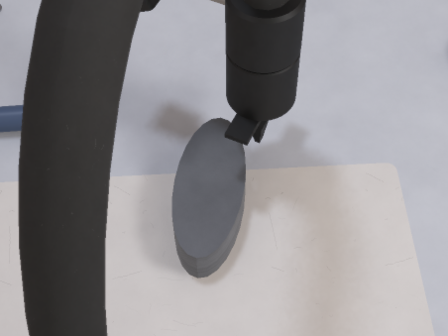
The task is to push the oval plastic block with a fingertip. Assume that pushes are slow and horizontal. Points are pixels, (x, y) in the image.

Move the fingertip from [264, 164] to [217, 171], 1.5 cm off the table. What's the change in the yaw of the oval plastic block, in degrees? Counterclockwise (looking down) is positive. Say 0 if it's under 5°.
19

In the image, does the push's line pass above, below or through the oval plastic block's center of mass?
Above it

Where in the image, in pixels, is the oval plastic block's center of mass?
[209, 194]

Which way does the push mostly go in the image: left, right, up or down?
left
